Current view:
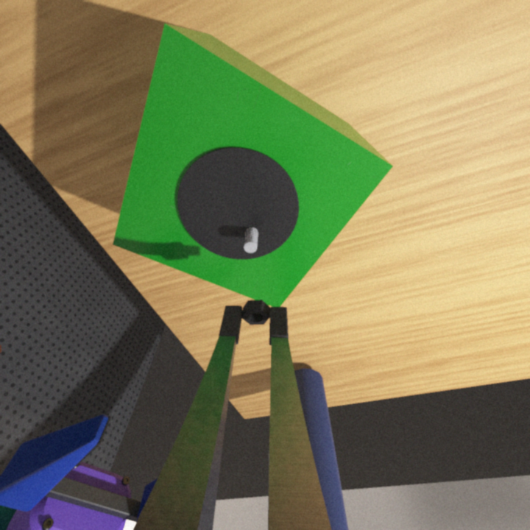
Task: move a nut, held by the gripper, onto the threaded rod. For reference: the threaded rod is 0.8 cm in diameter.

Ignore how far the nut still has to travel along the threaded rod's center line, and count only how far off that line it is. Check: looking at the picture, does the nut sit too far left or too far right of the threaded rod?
Too far right
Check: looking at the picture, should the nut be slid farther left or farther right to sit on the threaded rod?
Farther left
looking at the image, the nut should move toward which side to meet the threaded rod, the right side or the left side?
the left side
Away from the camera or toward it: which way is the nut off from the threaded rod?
away
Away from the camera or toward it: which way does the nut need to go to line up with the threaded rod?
toward
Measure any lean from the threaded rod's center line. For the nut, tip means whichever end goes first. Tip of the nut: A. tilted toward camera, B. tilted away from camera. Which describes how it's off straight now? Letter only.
A
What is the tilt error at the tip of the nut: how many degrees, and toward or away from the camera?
7° toward the camera
